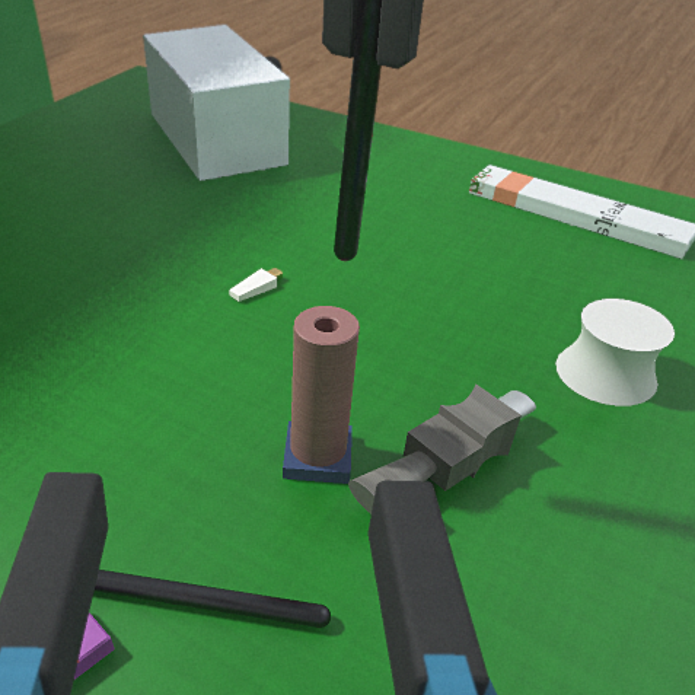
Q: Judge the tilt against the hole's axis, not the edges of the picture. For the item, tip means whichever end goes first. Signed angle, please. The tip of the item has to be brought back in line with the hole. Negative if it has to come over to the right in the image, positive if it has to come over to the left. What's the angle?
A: -2°

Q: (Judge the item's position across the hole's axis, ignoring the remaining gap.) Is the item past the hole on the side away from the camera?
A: Yes

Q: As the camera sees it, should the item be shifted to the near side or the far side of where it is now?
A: the near side

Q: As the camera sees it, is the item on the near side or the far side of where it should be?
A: the far side

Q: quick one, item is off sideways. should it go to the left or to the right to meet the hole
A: to the left

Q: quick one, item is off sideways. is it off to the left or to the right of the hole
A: to the right

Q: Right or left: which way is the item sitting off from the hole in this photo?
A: right
